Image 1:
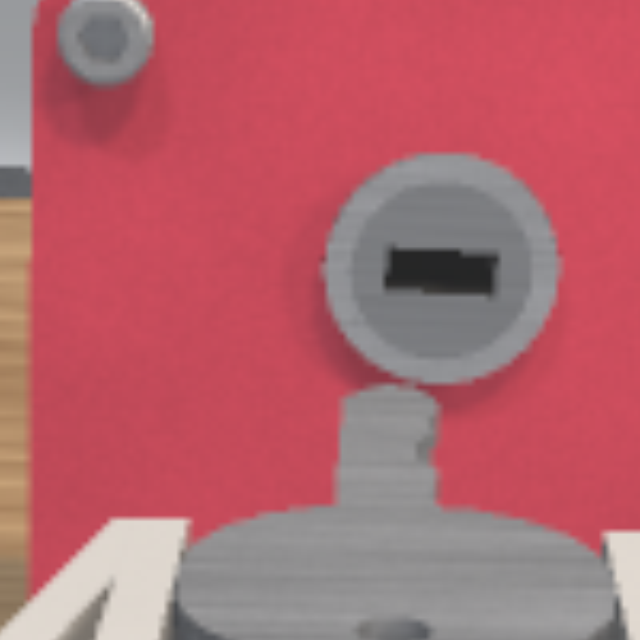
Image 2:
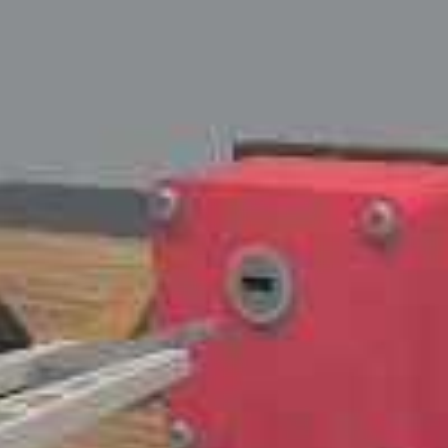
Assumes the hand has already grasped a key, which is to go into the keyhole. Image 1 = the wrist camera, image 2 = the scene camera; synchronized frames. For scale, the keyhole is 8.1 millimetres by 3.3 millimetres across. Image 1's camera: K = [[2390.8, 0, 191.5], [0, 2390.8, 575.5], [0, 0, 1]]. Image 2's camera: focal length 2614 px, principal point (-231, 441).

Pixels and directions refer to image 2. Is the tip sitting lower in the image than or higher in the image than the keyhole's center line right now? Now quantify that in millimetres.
Lower, 6 mm
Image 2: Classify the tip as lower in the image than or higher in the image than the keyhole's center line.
Lower
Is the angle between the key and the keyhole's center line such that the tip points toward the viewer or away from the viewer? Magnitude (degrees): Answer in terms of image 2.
0°
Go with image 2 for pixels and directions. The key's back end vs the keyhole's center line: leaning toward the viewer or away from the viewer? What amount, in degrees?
0°
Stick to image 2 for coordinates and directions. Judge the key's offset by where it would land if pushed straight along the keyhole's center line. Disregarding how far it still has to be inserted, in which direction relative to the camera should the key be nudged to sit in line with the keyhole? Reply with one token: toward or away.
toward
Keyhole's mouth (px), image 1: (441, 271)
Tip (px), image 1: (395, 402)
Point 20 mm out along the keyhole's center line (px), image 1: (445, 348)
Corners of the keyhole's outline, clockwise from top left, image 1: (387, 247), (498, 252), (495, 296), (384, 290)
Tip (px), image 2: (219, 324)
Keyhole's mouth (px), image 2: (257, 284)
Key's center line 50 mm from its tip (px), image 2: (60, 374)
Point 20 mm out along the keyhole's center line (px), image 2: (197, 302)
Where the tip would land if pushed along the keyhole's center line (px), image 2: (249, 314)
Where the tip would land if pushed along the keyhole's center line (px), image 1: (396, 361)
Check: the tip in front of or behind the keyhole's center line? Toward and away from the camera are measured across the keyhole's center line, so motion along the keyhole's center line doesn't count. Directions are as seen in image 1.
Behind
